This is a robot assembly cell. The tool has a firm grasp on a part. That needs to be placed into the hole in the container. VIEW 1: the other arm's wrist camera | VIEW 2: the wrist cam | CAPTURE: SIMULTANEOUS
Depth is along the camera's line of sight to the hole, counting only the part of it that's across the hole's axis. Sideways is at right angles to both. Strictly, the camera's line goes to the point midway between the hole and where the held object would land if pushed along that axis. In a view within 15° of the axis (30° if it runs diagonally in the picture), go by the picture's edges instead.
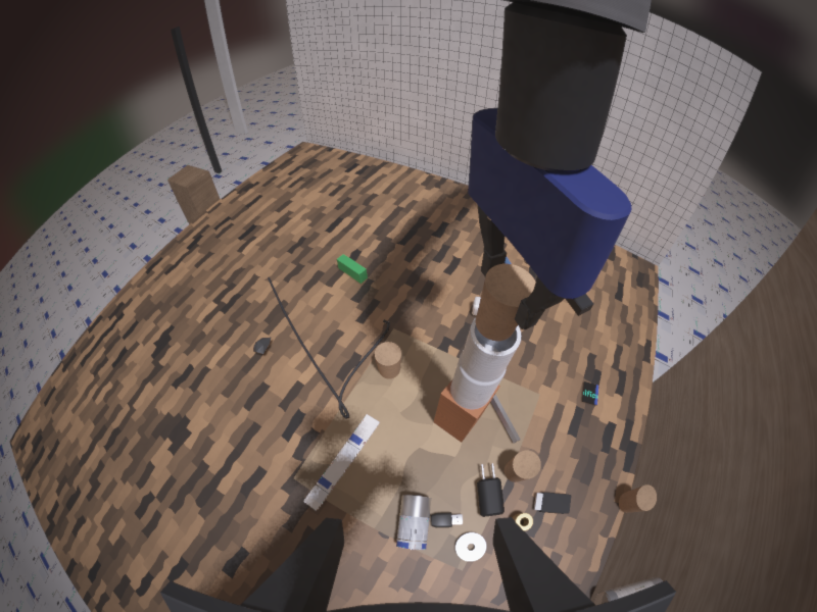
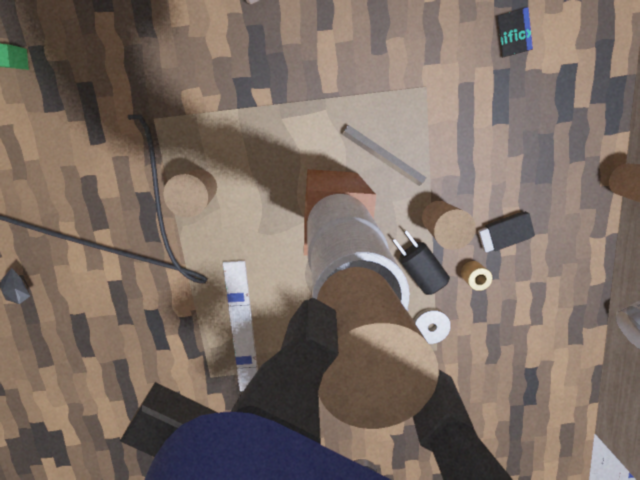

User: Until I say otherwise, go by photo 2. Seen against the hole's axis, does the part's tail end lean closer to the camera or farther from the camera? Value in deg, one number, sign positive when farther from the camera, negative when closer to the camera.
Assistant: +1

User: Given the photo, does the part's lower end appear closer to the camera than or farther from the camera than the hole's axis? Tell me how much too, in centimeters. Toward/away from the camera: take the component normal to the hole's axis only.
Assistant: closer, 0.24 cm

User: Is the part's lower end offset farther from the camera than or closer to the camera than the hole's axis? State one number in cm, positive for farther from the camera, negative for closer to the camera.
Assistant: -0.24

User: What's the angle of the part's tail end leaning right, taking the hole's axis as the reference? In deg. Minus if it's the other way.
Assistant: +1

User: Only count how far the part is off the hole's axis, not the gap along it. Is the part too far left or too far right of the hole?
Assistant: left

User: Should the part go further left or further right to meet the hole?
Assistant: right
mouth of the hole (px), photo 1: (496, 332)
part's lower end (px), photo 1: (495, 323)
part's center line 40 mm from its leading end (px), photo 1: (509, 289)
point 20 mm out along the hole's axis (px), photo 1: (502, 316)
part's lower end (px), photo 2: (354, 303)
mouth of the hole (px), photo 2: (361, 298)
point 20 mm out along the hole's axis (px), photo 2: (368, 323)
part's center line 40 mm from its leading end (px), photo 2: (374, 367)
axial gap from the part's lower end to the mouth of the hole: 0.71 cm
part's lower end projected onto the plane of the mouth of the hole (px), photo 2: (352, 295)
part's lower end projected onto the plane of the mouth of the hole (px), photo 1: (493, 328)
